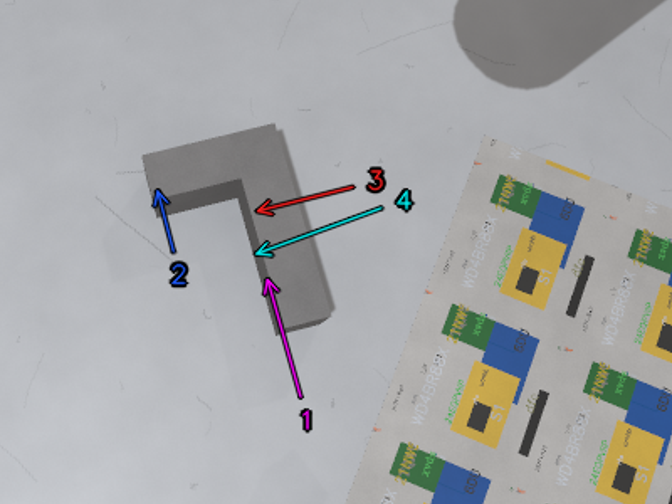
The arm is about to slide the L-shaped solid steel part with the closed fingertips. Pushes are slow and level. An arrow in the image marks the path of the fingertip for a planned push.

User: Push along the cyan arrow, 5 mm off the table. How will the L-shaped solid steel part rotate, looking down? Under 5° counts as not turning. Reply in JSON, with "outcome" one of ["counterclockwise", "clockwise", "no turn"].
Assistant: {"outcome": "clockwise"}
